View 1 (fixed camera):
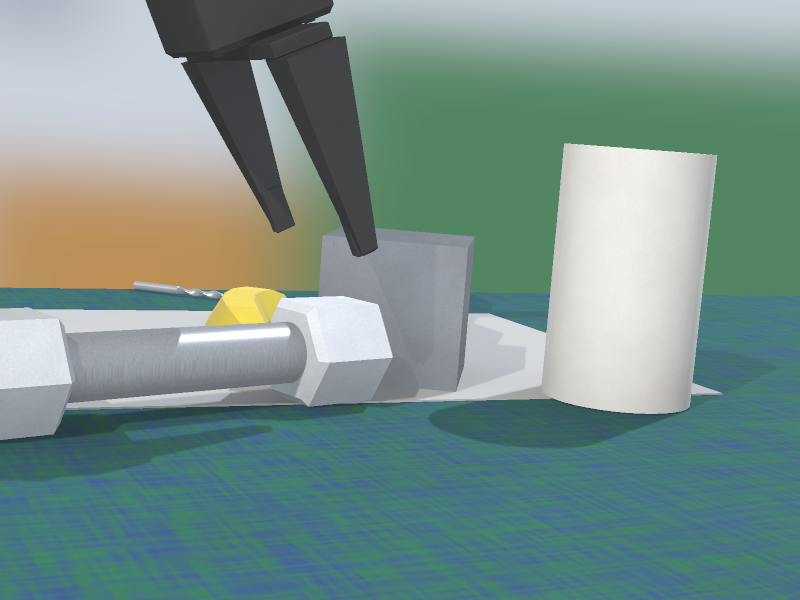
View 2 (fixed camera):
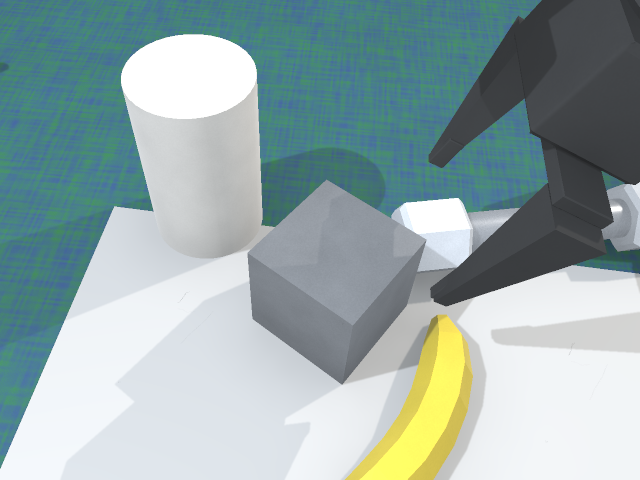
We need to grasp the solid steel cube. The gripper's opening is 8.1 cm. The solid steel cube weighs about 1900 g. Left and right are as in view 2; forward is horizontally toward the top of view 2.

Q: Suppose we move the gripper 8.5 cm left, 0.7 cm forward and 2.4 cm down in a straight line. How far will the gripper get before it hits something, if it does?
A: About 2.1 cm
